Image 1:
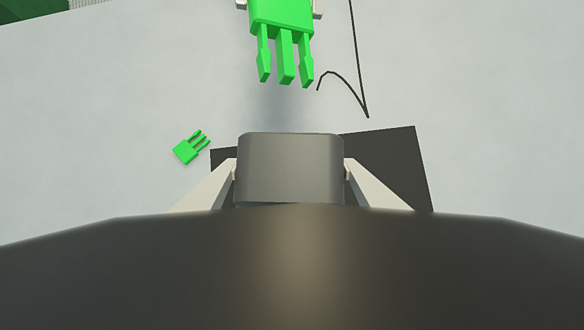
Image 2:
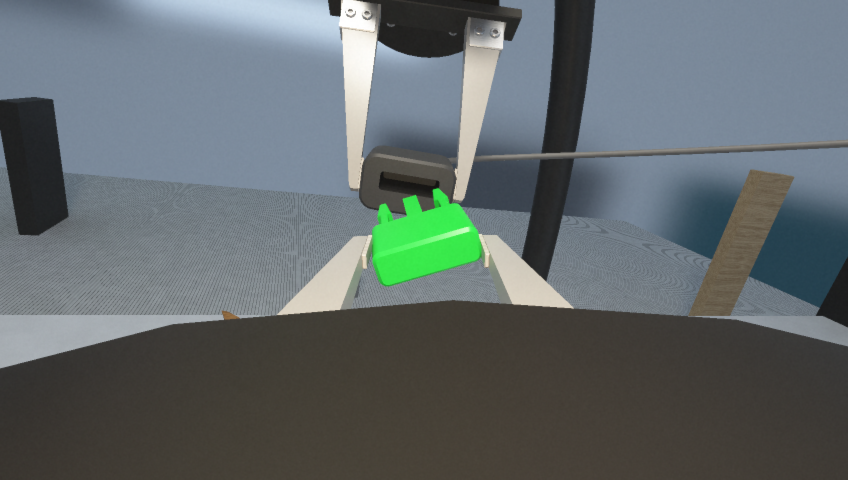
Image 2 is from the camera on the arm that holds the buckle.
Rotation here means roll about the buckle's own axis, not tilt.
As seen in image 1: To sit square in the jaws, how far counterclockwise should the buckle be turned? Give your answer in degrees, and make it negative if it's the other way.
14
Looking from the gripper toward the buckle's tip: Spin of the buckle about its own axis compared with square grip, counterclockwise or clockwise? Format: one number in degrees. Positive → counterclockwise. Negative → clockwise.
14
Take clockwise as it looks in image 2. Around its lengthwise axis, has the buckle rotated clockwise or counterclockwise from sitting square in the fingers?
Counterclockwise
